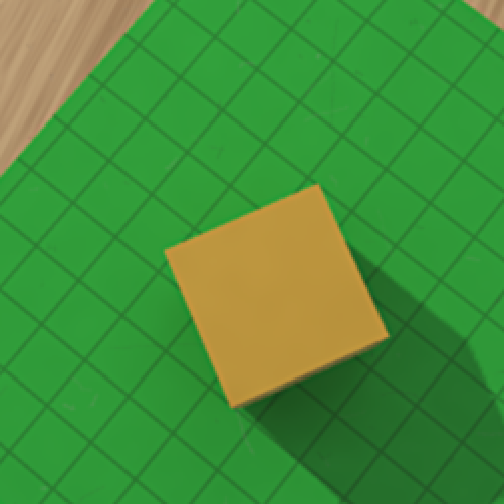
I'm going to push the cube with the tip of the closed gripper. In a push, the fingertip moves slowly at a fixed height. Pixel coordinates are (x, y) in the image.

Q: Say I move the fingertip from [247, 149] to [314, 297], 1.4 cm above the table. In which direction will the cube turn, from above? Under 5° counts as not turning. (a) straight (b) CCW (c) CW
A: c

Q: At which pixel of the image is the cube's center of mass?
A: [277, 302]

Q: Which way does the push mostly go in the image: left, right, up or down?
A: down
